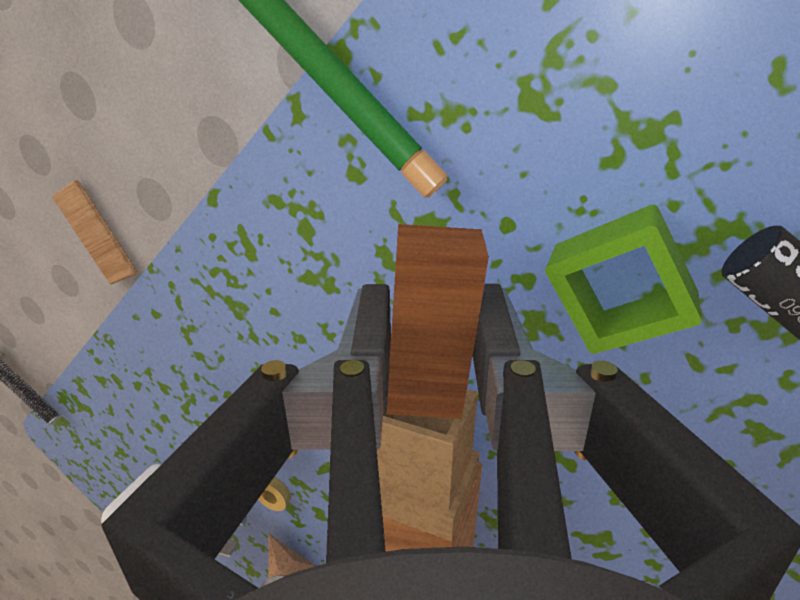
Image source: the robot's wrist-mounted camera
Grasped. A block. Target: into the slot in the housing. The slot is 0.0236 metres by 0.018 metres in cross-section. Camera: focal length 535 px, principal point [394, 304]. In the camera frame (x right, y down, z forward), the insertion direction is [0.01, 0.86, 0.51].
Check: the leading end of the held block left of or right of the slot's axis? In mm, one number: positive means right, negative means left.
2

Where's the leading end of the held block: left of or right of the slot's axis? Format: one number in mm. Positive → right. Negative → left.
2

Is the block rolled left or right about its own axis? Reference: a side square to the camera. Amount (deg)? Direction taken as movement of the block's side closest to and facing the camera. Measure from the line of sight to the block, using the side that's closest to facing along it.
right, 5°

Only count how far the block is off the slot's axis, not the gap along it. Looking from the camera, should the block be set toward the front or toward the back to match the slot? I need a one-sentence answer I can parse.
It should be set toward the back.

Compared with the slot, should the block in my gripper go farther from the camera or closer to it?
It should go farther from the camera.

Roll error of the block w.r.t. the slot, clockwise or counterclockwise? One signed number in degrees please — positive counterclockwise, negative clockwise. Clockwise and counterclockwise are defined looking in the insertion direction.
22

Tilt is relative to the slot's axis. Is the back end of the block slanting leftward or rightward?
It slants rightward.
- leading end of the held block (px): [423, 398]
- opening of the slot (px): [418, 402]
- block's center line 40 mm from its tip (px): [438, 268]
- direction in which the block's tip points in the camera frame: [-0.05, 0.84, 0.53]
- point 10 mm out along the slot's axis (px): [418, 375]
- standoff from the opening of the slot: 8 mm
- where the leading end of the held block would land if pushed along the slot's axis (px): [423, 419]
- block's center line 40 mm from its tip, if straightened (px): [427, 266]
